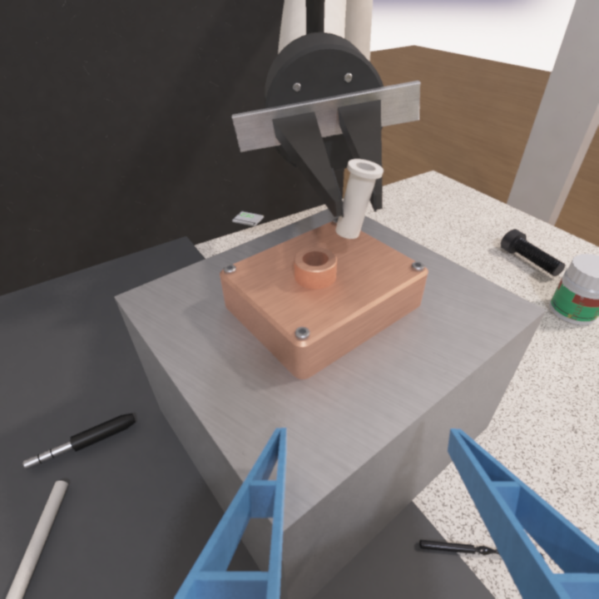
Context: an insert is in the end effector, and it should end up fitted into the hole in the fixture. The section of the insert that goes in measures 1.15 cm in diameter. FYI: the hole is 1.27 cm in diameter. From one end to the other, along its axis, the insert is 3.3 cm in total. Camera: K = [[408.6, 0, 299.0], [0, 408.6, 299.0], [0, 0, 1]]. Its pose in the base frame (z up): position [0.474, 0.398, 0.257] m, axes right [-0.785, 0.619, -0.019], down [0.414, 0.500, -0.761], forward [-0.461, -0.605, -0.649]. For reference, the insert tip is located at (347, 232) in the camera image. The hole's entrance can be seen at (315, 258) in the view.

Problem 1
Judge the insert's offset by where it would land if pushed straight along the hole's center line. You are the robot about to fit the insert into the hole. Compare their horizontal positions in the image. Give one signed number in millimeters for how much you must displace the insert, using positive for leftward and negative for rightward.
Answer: +14.9 mm
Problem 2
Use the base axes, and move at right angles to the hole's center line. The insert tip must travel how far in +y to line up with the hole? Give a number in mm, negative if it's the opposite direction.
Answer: -3.0
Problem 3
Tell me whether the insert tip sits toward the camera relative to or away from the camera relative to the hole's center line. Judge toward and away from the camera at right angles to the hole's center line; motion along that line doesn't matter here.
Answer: away
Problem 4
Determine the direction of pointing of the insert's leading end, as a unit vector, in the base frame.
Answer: [0.16, -0.11, -0.98]
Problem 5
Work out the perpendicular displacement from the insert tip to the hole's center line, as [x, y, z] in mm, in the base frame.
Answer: [17.6, -3.0, 0.0]
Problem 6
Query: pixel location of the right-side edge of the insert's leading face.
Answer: (358, 234)
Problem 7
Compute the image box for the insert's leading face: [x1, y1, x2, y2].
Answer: [335, 226, 358, 238]
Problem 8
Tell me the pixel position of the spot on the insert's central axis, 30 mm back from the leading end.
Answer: (363, 173)
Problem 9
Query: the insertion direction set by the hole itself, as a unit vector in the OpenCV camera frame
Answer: [0.02, 0.76, 0.65]
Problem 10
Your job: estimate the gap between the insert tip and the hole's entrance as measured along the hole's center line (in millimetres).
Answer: 9.2 mm
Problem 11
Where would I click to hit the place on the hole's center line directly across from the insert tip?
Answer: (315, 242)
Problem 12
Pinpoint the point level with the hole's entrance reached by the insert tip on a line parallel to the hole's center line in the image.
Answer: (346, 248)
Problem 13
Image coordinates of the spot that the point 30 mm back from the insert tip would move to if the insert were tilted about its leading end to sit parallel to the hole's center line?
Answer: (351, 172)
